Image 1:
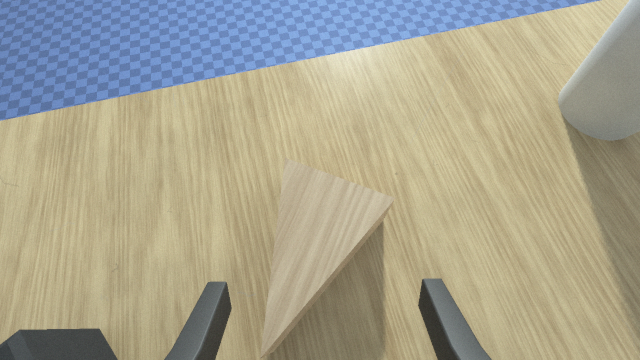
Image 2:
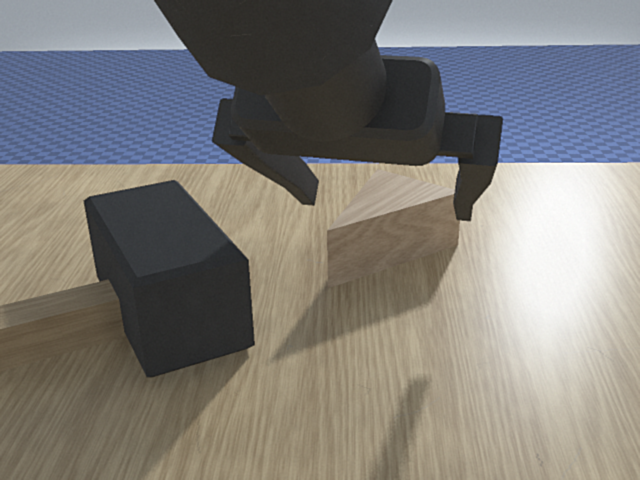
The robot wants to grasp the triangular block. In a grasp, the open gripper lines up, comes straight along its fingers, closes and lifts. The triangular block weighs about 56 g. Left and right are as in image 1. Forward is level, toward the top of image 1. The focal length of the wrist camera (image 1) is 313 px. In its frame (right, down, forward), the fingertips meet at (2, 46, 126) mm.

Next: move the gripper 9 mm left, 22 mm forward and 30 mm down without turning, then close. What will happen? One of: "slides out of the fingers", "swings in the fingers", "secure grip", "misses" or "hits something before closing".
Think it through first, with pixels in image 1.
Open fingertips: (234, 256) and (382, 253)
Their height above the table: 16 mm
Way in: clear.
The fingers overlap it by 38 mm from their tips.
Width at the pads: 39 mm
Once gripped, the pads press on it about 20° from head-on.
Weight: about 56 g
Center of mass: (317, 237)
The pads can hold that.
Answer: secure grip
